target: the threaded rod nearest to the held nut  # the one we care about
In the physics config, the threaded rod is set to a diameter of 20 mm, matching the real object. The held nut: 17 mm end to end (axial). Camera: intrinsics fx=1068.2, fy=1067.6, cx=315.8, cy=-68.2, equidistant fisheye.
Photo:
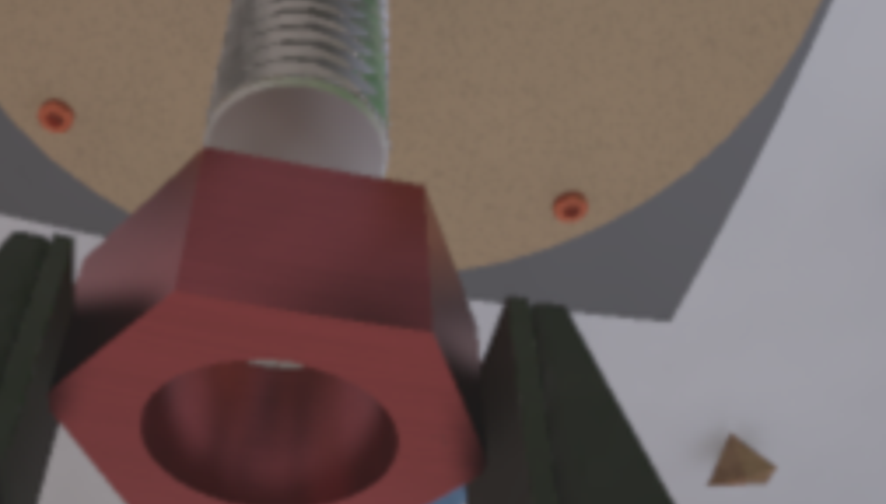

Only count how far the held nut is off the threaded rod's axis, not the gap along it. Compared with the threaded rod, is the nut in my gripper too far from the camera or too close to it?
It's too far from the camera.
